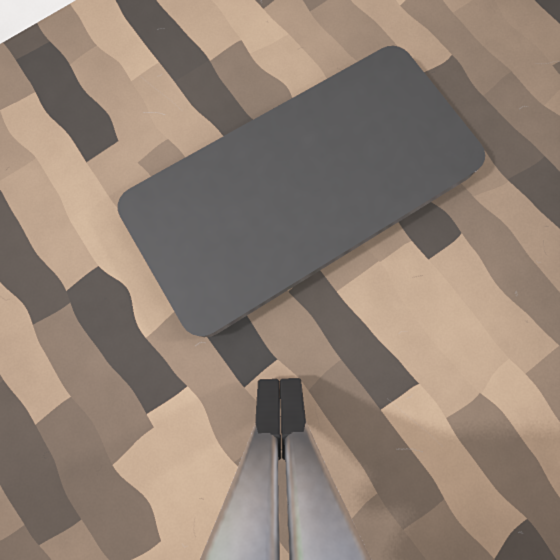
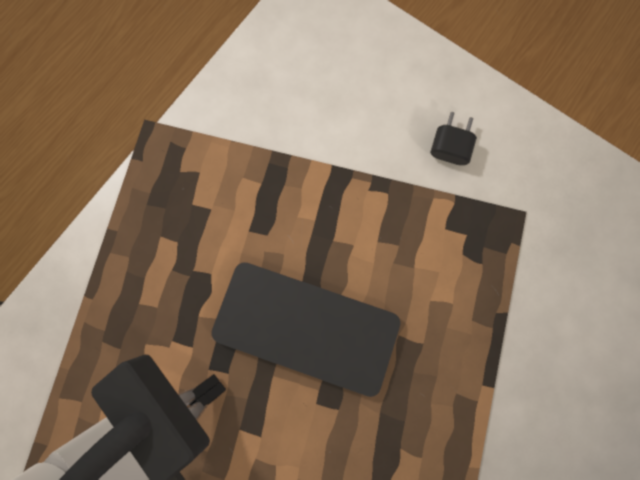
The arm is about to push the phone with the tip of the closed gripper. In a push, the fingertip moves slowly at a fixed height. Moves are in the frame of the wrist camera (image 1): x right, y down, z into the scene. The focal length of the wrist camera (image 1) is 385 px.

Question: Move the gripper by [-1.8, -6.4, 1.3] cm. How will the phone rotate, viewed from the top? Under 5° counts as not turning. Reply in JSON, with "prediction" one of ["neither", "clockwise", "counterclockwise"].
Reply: {"prediction": "clockwise"}

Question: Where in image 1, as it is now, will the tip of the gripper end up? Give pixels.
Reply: [240, 241]

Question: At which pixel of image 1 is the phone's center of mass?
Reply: [303, 183]

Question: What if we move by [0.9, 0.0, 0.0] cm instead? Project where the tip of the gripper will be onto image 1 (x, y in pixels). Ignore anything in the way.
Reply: [301, 389]

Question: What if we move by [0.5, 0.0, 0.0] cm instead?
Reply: [291, 389]

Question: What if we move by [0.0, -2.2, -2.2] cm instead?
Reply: [279, 347]
